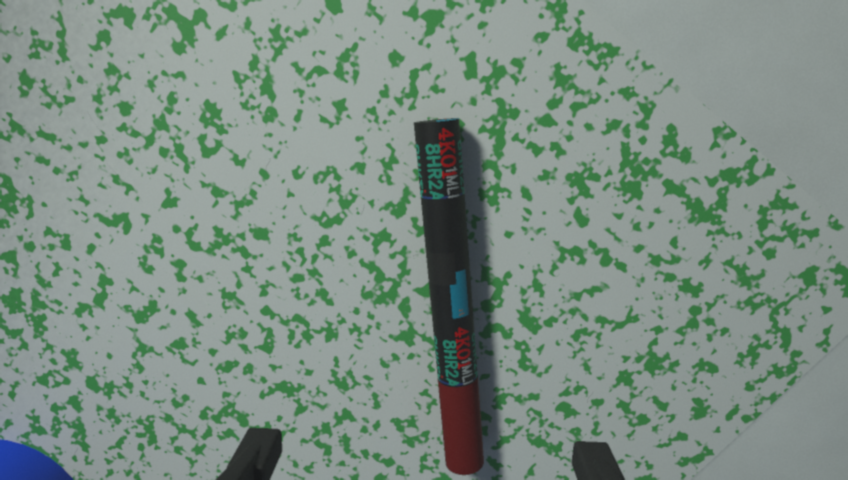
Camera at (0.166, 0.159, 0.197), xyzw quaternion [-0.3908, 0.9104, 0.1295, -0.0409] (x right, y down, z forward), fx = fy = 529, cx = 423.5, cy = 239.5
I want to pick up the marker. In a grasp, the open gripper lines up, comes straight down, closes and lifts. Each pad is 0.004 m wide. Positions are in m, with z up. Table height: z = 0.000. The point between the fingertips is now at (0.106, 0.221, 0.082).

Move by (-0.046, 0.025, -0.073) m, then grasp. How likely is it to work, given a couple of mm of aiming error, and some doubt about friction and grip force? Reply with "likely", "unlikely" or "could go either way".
could go either way

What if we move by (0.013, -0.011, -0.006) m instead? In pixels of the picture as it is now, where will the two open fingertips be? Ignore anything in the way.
(280, 368) and (567, 379)

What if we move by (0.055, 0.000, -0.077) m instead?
(233, 218) and (427, 225)
